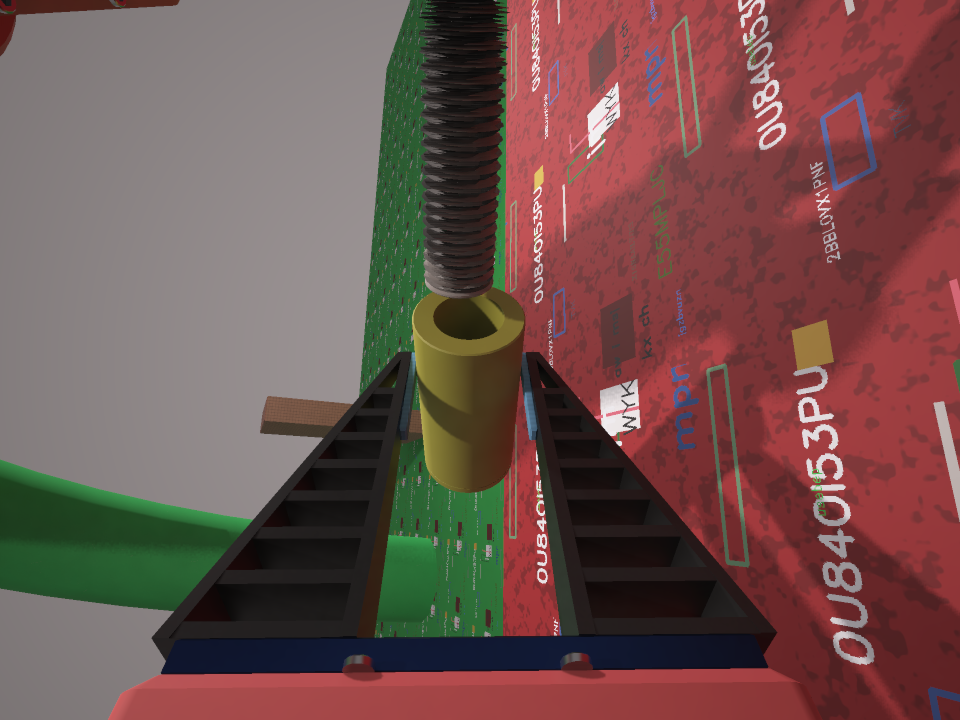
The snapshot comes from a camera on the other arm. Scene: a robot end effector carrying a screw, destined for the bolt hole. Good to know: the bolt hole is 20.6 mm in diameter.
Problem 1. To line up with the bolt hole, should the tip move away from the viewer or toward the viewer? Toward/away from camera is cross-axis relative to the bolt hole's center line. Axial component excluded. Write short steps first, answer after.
Tip at (459, 283), bolt hole at (468, 316)
Gap along the axis ≈ 8.5 mm
Pushed straight in, it lands at (459, 306)
Its miss has a component of 9.5 px away from the viewer
Scale that way ≈ 2.15 px/mm
Offset = 9.5 / 2.15 = 4.4 mm
Answer: toward

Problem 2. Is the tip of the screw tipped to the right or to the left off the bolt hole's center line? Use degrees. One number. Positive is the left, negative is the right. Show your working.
Tip at (459, 283)
50 mm back along its center line: (462, 86)
If it were straight, that would be at (456, 94)
The difference has a component of 6.3 px to the right
At about 4.49 px/mm, that's 6.3 / 4.49 = 1.4 mm
Its rear end leans asin(1.4 / 50) = 2° that way, so its tip points to the left
Answer: 2

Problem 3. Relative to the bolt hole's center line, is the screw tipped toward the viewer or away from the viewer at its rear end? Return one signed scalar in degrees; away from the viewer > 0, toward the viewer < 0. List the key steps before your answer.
Tip at (459, 283)
50 mm back along its center line: (462, 86)
If it were straight, that would be at (456, 94)
The difference has a component of 10.0 px away from the viewer
At about 1.45 px/mm, that's 10.0 / 1.45 = 6.9 mm
Its rear end leans asin(6.9 / 50) = 8° that way, so its tip points toward the viewer
Answer: 8
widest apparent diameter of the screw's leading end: 64 px
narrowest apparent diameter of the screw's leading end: 30 px
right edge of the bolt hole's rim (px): (504, 315)
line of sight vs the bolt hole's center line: 51°
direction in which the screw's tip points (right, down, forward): [-0.04, 0.81, 0.59]
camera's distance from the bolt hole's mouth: 15.2 cm
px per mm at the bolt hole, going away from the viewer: 2.2
